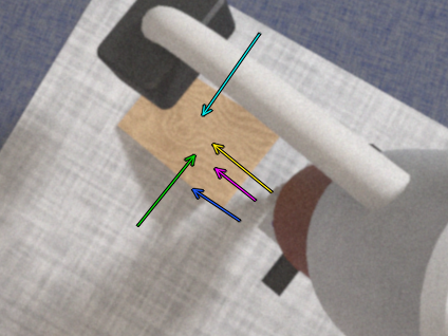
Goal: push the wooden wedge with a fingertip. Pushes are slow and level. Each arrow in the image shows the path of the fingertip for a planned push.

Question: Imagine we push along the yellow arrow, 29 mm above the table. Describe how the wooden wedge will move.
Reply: It slides along with almost no turn.

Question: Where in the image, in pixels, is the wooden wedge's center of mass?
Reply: [205, 140]

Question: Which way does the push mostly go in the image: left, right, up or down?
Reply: left

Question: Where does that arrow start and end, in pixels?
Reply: From [271, 191] to [213, 144]
